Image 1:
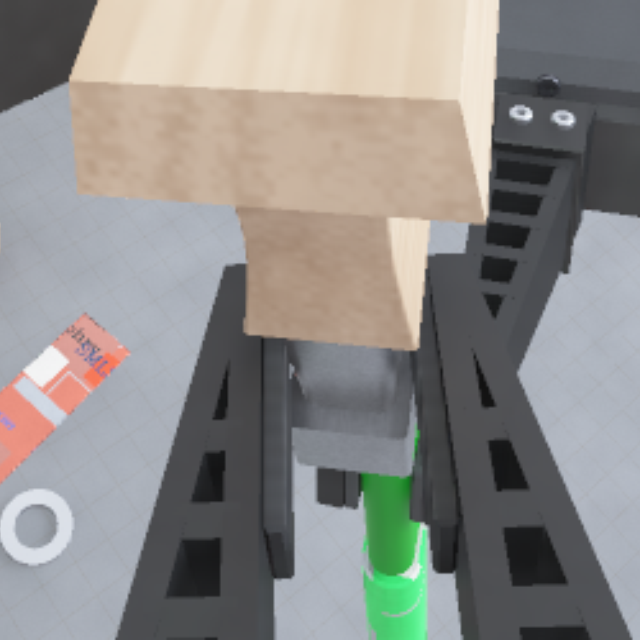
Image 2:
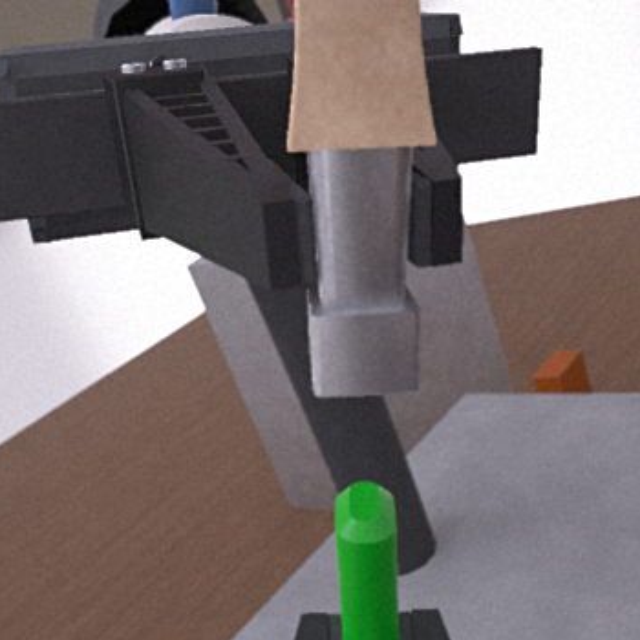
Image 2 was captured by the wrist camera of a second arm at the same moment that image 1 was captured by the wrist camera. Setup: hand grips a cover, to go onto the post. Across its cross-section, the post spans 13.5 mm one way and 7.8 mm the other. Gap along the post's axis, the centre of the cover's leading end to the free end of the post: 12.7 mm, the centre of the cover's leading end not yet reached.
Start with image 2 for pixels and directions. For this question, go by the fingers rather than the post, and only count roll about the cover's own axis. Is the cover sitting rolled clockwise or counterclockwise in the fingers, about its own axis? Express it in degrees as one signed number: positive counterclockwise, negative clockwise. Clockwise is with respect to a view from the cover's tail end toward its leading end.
-11
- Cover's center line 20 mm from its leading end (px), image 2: x=358, y=221
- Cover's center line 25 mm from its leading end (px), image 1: x=344, y=284
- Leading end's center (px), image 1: x=362, y=392
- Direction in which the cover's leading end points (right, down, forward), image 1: [0.13, 0.67, 0.73]
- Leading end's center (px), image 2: x=361, y=371
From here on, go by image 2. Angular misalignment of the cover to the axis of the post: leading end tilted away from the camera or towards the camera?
Towards
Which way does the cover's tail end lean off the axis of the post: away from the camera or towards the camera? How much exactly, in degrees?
4° away
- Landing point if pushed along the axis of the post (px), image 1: x=366, y=443
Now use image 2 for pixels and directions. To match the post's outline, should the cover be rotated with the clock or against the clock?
with
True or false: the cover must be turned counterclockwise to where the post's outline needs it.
False
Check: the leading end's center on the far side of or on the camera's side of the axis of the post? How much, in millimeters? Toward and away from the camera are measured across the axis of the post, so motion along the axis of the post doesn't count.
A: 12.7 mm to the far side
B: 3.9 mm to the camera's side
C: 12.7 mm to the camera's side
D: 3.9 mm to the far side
A
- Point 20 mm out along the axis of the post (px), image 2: x=357, y=357
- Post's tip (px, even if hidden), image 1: x=386, y=355
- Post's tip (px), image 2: x=364, y=500
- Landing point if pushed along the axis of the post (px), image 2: x=365, y=453
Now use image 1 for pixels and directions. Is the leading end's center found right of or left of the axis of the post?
Left
